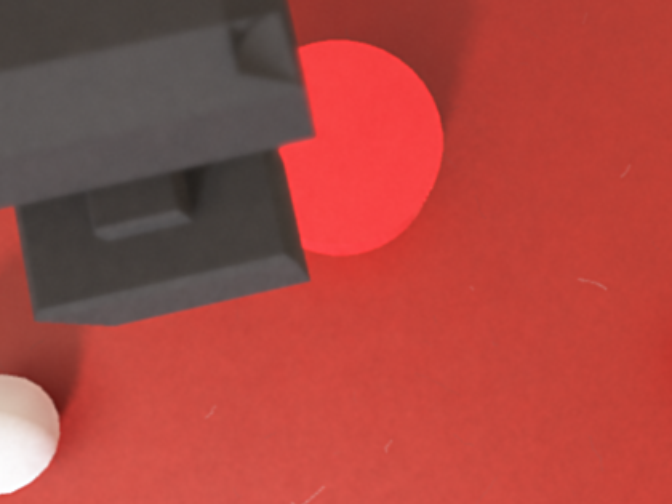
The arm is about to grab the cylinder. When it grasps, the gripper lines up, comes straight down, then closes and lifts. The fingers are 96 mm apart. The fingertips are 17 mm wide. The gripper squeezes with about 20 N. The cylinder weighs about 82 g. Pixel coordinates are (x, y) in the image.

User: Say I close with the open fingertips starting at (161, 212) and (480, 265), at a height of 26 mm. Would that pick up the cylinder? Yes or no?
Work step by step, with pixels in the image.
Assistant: Way in: clear.
The fingers overlap it by 5 mm from their tips.
They meet a corner or a slope.
That's too steep for friction to hold.
Answer: No
